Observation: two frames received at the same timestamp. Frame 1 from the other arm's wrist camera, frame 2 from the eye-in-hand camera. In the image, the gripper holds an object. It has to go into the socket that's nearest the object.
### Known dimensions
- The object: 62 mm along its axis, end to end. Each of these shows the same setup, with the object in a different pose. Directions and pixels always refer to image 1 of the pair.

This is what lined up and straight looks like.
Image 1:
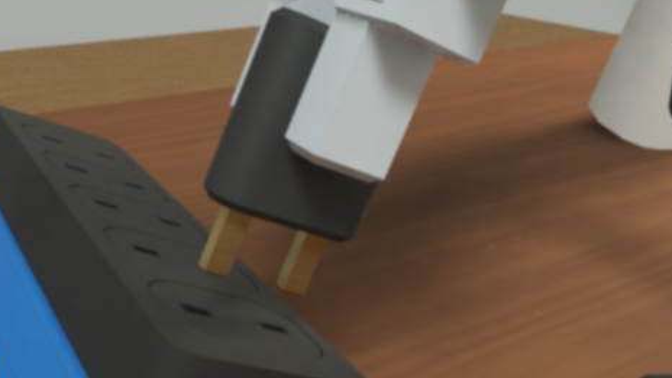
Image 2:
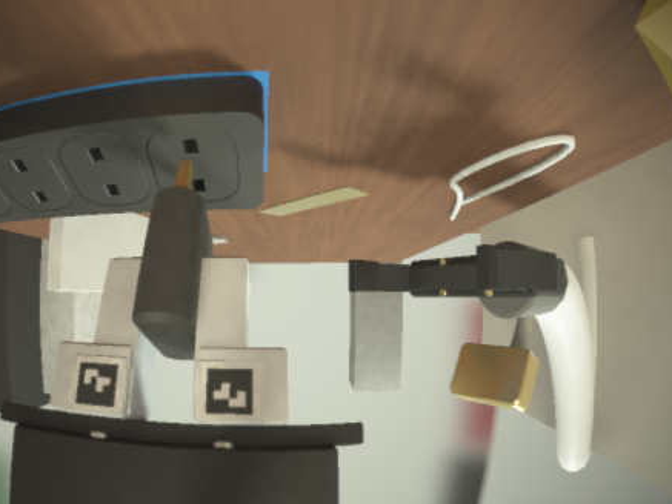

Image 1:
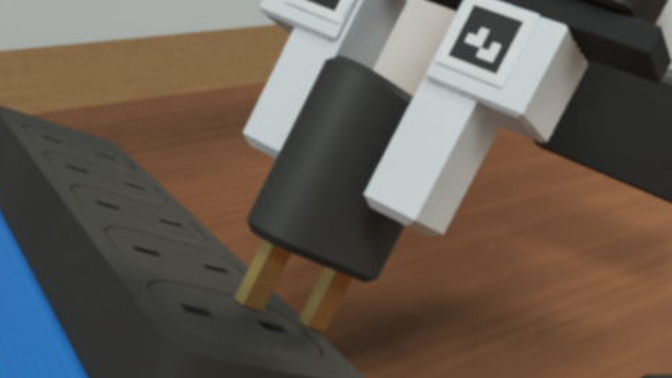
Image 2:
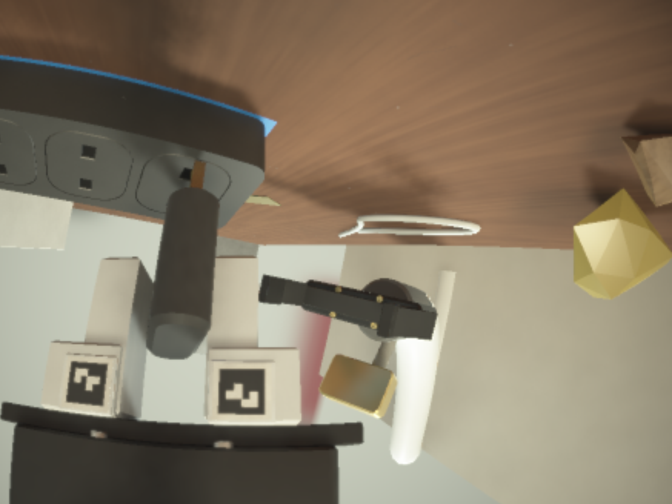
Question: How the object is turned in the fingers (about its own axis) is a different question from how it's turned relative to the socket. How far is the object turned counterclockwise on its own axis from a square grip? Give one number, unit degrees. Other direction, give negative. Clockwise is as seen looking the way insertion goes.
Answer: -19
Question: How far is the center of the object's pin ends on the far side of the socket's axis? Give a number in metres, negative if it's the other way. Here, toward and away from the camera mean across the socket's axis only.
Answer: 0.0030
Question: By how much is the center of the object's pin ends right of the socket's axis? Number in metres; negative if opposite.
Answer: 0.0097
